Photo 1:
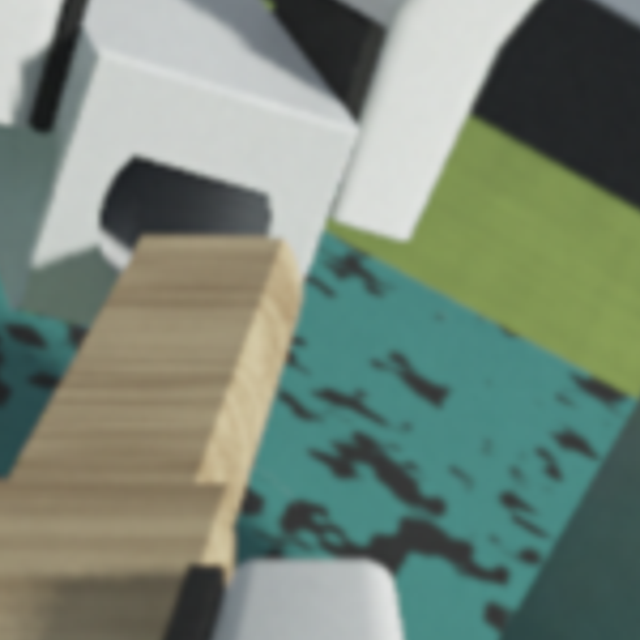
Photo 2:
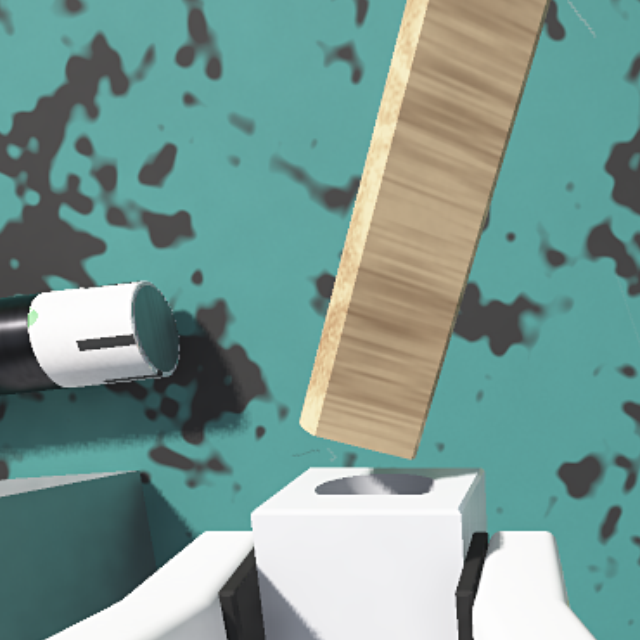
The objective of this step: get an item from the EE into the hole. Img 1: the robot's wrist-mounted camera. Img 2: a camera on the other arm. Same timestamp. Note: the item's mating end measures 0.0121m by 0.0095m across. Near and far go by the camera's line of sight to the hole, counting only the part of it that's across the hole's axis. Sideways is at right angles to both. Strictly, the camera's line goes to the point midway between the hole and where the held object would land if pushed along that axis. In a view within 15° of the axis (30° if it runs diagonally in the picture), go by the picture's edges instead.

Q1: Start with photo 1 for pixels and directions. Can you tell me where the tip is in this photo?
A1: [215, 284]
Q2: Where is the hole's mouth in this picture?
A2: [186, 221]
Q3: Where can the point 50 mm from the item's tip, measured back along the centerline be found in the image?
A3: [100, 557]
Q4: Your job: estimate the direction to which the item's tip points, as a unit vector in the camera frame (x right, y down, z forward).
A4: [0.02, -0.44, 0.90]
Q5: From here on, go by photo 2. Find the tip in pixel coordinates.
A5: [358, 438]
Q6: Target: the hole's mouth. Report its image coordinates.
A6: [377, 486]
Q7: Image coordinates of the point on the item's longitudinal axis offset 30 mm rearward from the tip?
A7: [441, 139]
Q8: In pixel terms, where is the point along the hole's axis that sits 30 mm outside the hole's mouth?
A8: [353, 169]
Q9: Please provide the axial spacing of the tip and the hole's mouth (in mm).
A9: 5 mm
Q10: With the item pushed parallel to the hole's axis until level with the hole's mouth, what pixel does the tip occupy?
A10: [362, 481]
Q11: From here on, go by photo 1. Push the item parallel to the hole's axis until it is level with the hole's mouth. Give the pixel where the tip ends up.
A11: [202, 261]
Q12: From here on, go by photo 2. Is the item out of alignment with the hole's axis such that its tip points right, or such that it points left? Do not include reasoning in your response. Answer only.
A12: left
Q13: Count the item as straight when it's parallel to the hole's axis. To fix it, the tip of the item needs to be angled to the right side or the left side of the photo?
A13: It needs to be angled to the right side.
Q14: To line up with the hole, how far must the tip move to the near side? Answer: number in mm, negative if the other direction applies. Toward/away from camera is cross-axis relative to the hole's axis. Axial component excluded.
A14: 3
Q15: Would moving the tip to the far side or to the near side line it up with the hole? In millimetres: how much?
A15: near side, 3 mm
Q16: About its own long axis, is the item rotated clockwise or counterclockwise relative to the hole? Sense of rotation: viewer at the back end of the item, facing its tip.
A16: counterclockwise
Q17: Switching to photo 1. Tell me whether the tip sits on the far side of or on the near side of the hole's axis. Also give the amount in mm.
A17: far side, 3 mm
